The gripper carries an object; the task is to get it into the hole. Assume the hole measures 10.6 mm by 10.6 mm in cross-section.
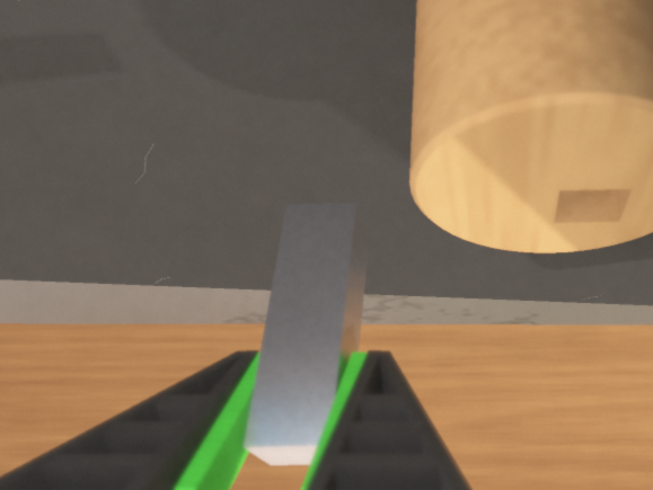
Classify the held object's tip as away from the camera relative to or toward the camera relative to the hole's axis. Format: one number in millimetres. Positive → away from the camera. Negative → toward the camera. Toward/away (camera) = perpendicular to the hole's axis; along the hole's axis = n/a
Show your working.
Leading end at (329, 222), hole at (590, 206)
Gap along the axis ≈ 0.8 mm
Pushed straight in, it lands at (330, 218)
Its miss has a component of 13.9 px away from the camera
Scale that way ≈ 2.99 px/mm
Offset = 13.9 / 2.99 = 4.6 mm
Answer: 4.6
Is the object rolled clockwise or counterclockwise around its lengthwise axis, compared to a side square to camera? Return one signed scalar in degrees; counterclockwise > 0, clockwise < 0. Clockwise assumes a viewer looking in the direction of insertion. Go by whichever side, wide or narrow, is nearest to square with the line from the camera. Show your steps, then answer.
Across its leading end, its midline runs from (296, 223) to (363, 222)
Square to the camera, that would run from (294, 217) to (363, 227)
So it's rolled about 17° counterclockwise
Answer: 17
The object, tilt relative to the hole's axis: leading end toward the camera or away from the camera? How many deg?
away, 7°
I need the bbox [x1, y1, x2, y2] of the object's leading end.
[286, 202, 369, 240]
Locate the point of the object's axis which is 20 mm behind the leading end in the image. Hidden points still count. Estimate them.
(313, 342)
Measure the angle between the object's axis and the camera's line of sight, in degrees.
58°
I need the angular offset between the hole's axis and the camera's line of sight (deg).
62°
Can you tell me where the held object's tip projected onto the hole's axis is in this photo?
(591, 211)
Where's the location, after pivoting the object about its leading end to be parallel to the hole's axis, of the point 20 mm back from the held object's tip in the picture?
(317, 347)
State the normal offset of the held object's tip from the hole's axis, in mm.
40.6 mm
